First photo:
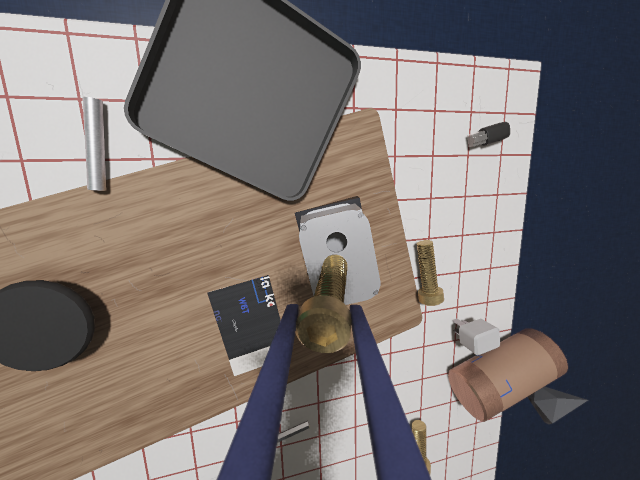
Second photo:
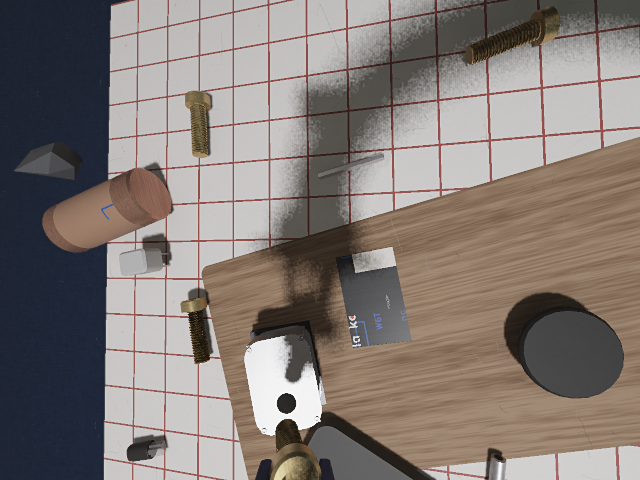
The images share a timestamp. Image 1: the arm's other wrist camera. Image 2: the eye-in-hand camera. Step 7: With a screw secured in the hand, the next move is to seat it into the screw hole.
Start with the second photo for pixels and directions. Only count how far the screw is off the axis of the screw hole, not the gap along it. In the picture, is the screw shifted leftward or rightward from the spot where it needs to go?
It's shifted rightward.
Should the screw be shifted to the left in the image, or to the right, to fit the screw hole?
It should be shifted to the left.
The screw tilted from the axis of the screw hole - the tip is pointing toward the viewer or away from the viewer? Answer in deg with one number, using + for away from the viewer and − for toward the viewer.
10.7
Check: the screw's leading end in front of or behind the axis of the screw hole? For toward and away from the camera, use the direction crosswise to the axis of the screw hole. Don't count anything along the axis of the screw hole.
in front
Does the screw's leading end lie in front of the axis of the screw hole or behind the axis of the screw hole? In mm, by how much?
in front, 4 mm
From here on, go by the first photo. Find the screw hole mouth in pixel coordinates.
[336, 242]
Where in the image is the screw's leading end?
[335, 265]
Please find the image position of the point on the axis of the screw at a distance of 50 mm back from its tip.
[325, 314]
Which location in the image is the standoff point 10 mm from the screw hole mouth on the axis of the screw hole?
[337, 245]
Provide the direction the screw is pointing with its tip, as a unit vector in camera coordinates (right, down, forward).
[0.14, -0.39, 0.91]
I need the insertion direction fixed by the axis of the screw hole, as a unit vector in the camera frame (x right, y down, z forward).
[-0.04, -0.25, 0.97]
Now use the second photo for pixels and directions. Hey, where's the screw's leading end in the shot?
[286, 430]
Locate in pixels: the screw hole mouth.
[286, 403]
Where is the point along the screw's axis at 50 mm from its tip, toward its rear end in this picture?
[293, 468]
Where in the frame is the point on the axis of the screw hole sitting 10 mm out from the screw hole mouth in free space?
[285, 409]
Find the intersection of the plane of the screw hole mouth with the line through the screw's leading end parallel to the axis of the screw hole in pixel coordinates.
[292, 400]
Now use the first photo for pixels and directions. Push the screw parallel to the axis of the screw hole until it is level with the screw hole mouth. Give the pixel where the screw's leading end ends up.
[330, 245]
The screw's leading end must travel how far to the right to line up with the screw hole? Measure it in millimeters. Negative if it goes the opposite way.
6
